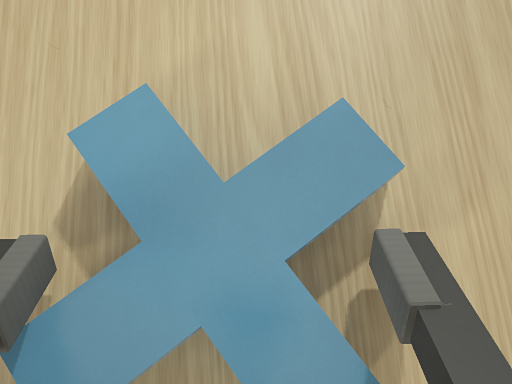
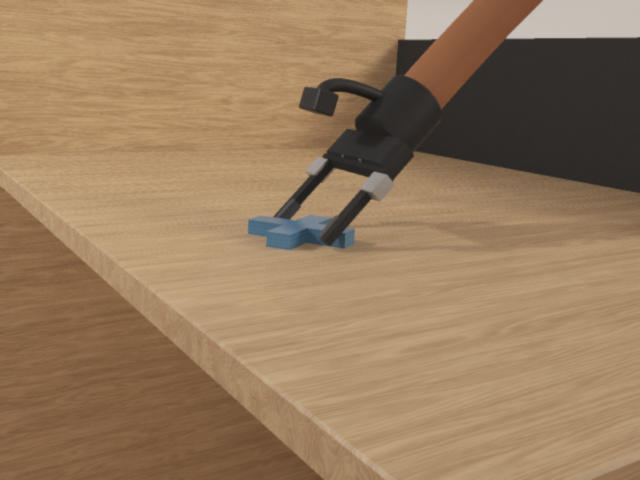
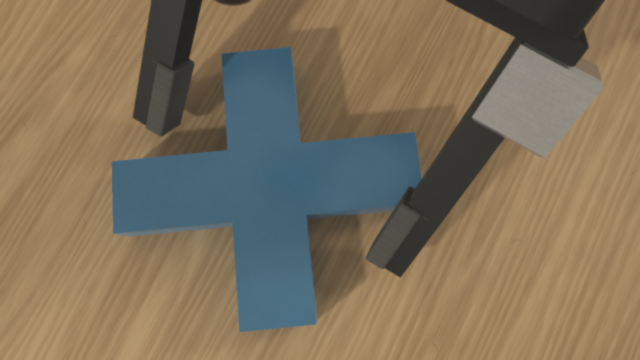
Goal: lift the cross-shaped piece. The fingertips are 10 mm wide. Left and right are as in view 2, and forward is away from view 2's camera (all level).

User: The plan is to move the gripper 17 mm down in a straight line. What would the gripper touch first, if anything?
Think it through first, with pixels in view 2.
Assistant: Path of the gripper's tip: [299, 230] to [299, 246]
Height above the table: 9 mm to -8 mm
After 3 mm, a finger hits the cross-shaped piece at [336, 232].
Answer: The cross-shaped piece
